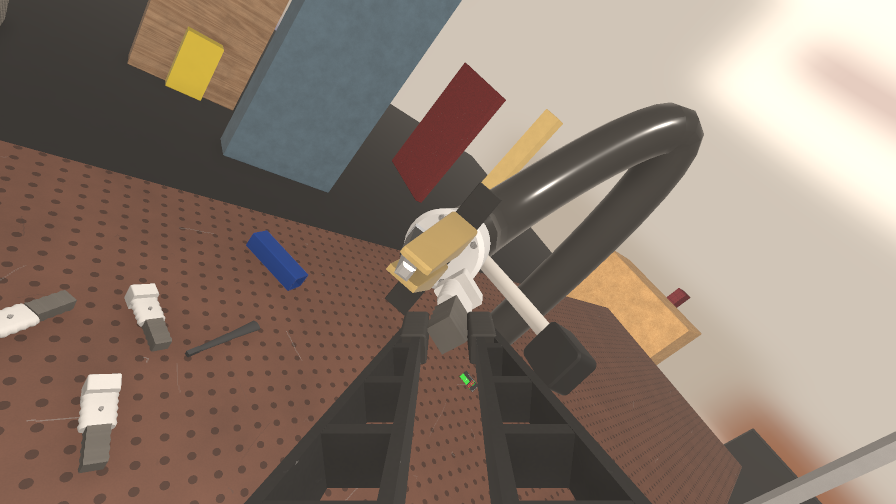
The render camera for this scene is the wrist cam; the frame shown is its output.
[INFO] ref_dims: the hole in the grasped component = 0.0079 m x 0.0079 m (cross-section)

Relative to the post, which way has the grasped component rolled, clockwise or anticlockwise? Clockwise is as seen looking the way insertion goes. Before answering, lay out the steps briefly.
Across its leading end, its midline runs from (451, 275) to (468, 304)
Matched to the post, that would run from (446, 279) to (473, 300)
So it's rolled about 19° clockwise
Answer: Clockwise

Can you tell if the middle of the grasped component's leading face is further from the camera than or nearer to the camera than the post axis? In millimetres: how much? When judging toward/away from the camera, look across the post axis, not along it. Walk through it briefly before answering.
Leading end at (460, 290), post at (404, 272)
Gap along the axis ≈ 1.6 mm
Pushed straight on, it lands at (459, 288)
Its miss has a component of 10.1 px further from the camera
Scale that way ≈ 2.02 px/mm
Offset = 10.1 / 2.02 = 5.0 mm
Answer: 5.0 mm further

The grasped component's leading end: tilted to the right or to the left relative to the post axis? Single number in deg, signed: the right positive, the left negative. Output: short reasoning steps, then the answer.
Leading end at (460, 290)
50 mm back along its center line: (446, 332)
If it were straight, that would be at (464, 345)
The difference has a component of 19.2 px to the left
At about 2.96 px/mm, that's 19.2 / 2.96 = 6.5 mm
Its back end leans asin(6.5 / 50) = 7° that way, so its leading end points to the right
Answer: +7

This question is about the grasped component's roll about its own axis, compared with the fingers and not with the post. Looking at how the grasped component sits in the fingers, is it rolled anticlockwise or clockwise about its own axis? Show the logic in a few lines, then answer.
Across its leading end, its midline runs from (451, 275) to (468, 304)
Square in the fingers, that would run from (460, 273) to (459, 306)
So it's rolled about 32° anticlockwise
Answer: Anticlockwise

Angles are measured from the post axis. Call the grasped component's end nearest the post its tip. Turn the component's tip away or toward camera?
toward

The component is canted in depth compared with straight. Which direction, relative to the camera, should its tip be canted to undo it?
Toward the camera
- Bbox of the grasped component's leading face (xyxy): [436, 267, 483, 312]
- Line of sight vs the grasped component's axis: 17 degrees
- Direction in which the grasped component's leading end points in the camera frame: [0.12, -0.19, 0.98]
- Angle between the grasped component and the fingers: 9 degrees
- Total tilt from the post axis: 9 degrees
